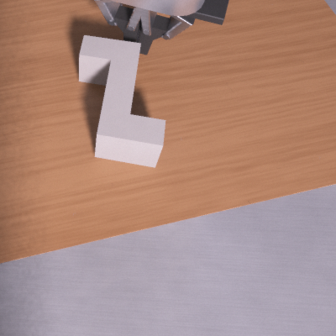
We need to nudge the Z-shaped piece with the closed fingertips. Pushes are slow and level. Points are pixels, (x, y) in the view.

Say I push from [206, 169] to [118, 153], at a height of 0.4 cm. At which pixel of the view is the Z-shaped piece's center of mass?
[118, 99]

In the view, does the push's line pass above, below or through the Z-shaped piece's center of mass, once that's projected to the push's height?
Below it

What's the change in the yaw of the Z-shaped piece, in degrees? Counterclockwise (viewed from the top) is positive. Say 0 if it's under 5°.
-43
